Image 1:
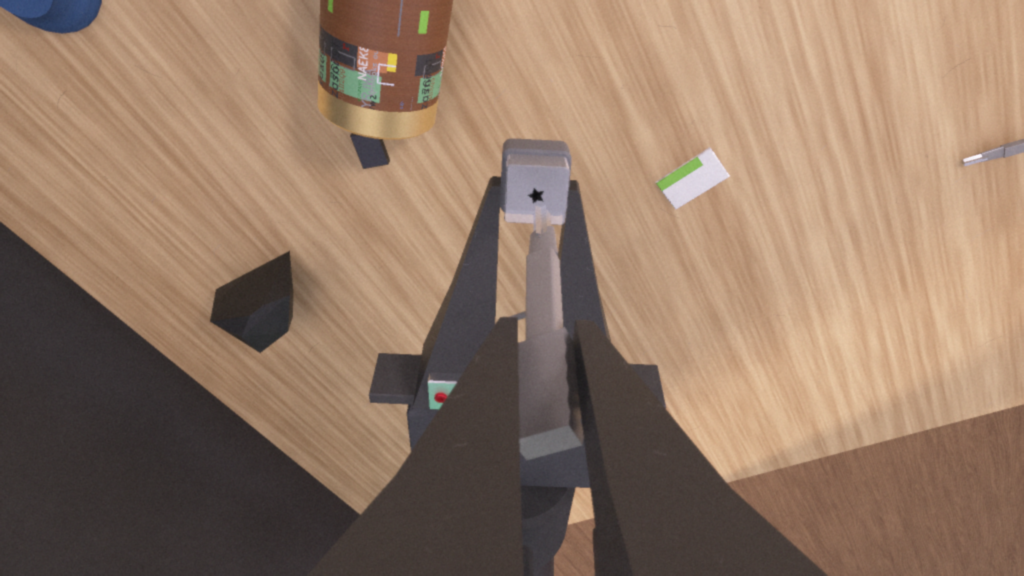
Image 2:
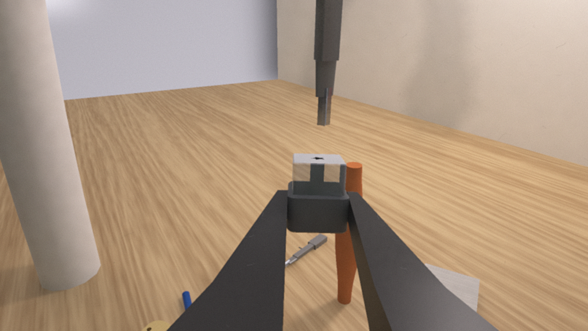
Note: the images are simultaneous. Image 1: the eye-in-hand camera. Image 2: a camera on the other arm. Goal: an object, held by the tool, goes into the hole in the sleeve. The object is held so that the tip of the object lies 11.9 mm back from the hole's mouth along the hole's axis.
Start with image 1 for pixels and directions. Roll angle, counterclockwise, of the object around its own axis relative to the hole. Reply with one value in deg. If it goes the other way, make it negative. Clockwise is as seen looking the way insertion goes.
29

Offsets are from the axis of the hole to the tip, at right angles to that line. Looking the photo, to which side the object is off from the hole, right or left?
Right

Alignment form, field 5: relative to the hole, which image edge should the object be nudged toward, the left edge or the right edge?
Left edge

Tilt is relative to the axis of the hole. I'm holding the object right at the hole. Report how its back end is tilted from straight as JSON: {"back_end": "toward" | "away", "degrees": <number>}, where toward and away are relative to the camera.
{"back_end": "away", "degrees": 11}

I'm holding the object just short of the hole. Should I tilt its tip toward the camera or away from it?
Away from the camera.

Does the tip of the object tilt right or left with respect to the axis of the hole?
Right

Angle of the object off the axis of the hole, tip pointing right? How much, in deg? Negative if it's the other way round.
2

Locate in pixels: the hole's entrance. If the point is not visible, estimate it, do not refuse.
[536, 195]

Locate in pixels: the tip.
[541, 211]

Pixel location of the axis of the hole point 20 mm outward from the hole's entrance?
[538, 221]

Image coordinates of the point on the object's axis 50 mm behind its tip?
[544, 340]

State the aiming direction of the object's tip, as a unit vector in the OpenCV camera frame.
[0.02, -0.63, 0.78]

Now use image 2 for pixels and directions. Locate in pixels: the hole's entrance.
[318, 158]

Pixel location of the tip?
[322, 124]

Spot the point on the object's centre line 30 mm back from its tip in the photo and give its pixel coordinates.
[327, 31]

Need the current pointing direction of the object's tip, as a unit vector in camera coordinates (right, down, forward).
[-0.02, 0.92, 0.40]

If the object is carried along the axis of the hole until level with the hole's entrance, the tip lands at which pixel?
[321, 158]

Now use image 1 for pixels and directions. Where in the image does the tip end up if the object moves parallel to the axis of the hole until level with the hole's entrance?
[540, 196]

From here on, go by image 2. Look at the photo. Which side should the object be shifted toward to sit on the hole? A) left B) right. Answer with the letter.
A

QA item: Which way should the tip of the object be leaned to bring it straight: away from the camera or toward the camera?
The tip should be leaned 11° toward the camera.
